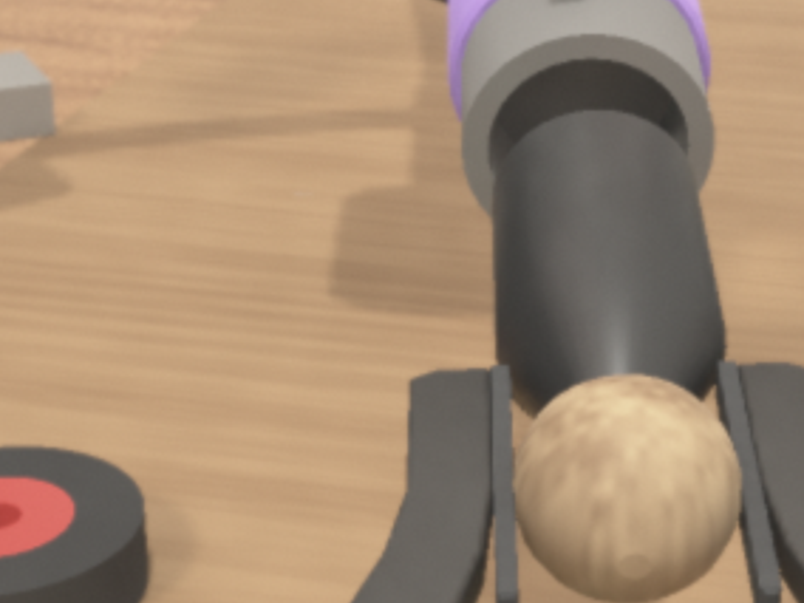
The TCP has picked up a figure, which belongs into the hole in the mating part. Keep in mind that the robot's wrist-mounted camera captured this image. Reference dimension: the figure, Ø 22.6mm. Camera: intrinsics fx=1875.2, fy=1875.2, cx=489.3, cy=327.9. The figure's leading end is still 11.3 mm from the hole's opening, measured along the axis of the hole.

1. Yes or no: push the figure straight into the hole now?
Yes. It's lined up and straight, so push it straight in.
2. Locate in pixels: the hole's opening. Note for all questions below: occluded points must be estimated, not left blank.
[588, 148]
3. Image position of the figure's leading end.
[594, 198]
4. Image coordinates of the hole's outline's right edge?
[688, 136]
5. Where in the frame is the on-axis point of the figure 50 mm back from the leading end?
[627, 494]
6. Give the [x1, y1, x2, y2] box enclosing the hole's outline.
[488, 58, 688, 232]
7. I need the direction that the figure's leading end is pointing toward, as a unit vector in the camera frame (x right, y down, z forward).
[-0.01, -0.58, 0.82]
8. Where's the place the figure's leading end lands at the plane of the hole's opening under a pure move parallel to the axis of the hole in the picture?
[588, 146]
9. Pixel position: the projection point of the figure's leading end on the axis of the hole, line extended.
[594, 200]
